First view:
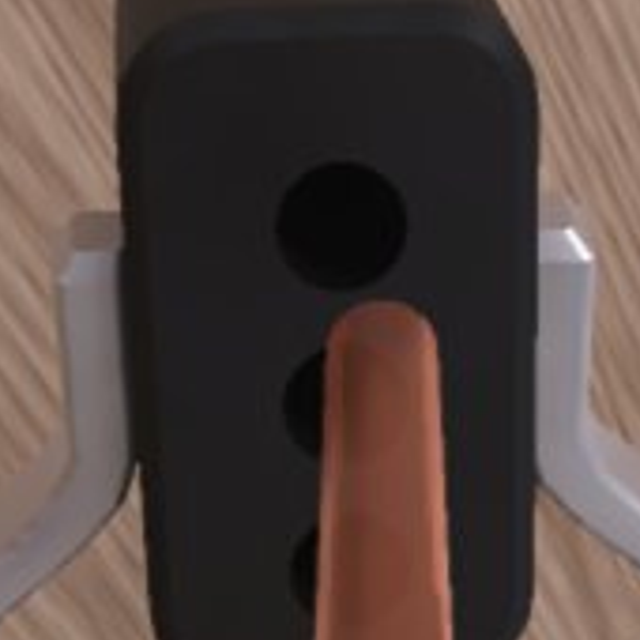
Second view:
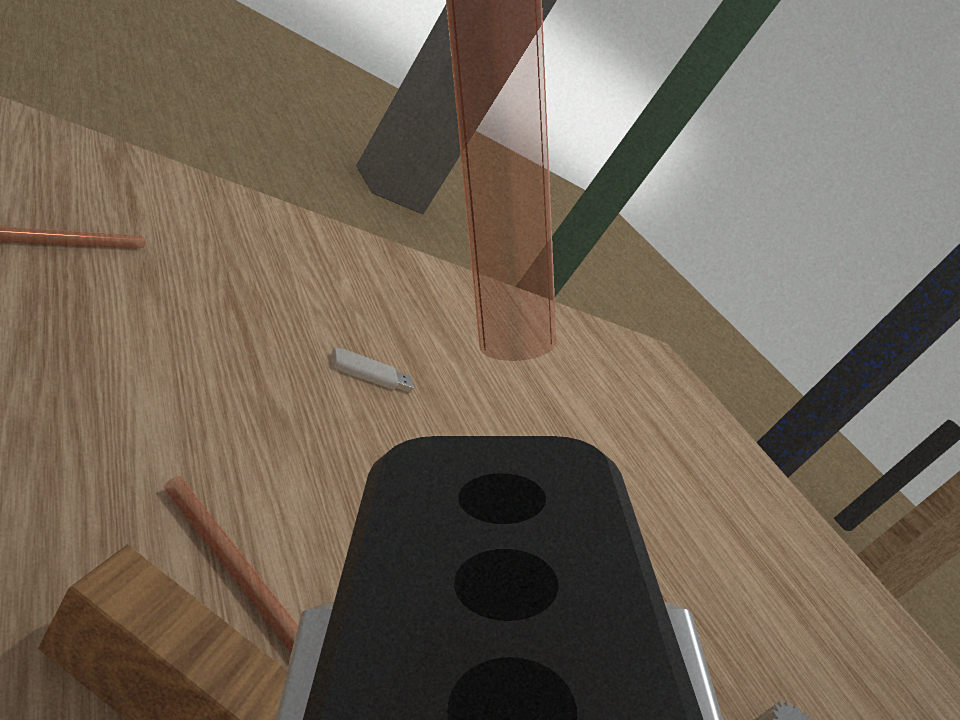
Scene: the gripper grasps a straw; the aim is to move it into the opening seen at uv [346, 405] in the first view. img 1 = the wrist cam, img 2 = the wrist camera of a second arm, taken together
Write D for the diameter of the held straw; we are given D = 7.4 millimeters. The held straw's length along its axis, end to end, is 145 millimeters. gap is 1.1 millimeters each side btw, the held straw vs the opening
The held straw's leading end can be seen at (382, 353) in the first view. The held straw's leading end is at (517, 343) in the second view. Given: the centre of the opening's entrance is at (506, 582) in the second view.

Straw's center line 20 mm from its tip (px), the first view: (382, 478)
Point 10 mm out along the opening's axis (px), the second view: (507, 491)
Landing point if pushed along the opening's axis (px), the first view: (359, 262)
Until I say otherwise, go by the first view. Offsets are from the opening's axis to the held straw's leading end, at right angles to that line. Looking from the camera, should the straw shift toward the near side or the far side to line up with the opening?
Far side
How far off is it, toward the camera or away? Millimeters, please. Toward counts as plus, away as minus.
+10.6 mm
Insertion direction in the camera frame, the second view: [0.00, 0.92, 0.40]
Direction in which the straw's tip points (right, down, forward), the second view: [0.09, 0.89, 0.44]
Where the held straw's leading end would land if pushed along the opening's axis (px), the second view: (513, 511)
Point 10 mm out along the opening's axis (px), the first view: (357, 455)
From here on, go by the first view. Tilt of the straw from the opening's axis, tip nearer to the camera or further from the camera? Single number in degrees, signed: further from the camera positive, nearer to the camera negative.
-1
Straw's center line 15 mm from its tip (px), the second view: (506, 186)
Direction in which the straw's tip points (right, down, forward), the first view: [0.00, -0.55, 0.84]
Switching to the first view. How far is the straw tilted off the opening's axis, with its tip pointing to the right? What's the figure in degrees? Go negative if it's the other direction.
5
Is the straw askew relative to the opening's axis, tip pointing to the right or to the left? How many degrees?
5 degrees right
